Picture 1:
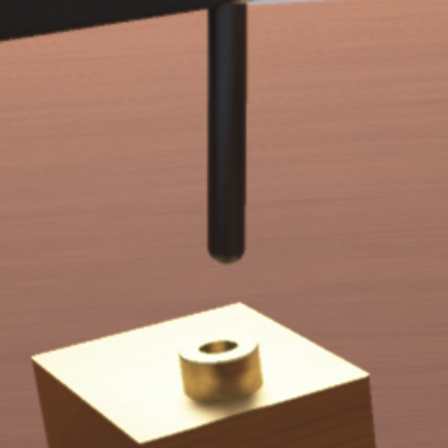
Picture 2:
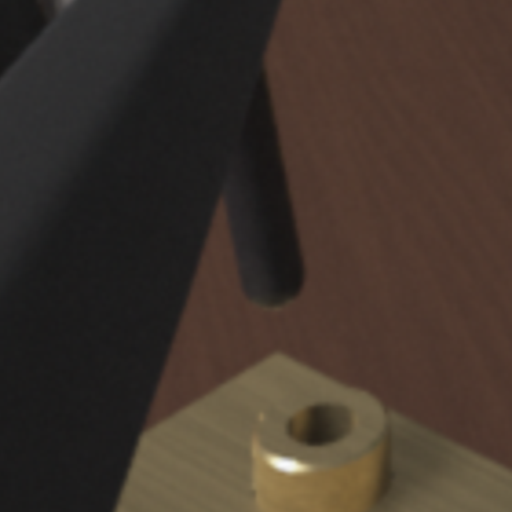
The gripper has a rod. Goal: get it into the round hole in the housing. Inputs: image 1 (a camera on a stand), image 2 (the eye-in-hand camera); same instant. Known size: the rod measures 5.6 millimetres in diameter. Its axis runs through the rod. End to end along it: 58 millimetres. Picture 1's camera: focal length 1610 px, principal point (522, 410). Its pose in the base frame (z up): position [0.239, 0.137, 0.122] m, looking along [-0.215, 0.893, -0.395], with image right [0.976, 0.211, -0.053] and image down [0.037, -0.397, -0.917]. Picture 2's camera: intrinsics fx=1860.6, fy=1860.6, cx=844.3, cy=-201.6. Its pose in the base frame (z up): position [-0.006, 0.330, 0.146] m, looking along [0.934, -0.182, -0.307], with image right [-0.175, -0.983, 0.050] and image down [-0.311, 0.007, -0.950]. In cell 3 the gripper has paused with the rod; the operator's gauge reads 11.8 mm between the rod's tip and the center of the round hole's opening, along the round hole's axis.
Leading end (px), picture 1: (226, 264)
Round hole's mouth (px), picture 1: (218, 347)
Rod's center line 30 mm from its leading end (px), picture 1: (227, 58)
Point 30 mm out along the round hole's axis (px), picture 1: (191, 150)
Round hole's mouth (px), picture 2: (321, 424)
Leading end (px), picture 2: (278, 304)
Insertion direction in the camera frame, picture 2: [-0.05, 0.95, 0.31]
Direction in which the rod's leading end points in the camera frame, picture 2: [0.10, 0.96, 0.25]
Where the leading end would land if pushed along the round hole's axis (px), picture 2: (283, 416)
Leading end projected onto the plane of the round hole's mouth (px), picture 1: (236, 339)
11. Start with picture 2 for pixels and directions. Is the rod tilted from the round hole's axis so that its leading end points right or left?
Right
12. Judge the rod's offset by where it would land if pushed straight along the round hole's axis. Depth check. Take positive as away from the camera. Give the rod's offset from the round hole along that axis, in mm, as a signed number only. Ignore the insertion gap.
+1.9
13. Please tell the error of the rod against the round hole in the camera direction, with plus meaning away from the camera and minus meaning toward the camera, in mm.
+1.9 mm
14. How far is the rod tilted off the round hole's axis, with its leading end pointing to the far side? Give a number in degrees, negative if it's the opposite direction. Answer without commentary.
-6
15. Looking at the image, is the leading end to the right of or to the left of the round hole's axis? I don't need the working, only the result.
Left
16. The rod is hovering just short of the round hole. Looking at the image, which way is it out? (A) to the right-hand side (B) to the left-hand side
B
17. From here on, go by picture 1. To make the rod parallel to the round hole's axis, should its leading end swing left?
No
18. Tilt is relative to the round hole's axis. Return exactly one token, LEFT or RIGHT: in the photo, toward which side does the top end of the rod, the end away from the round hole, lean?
RIGHT
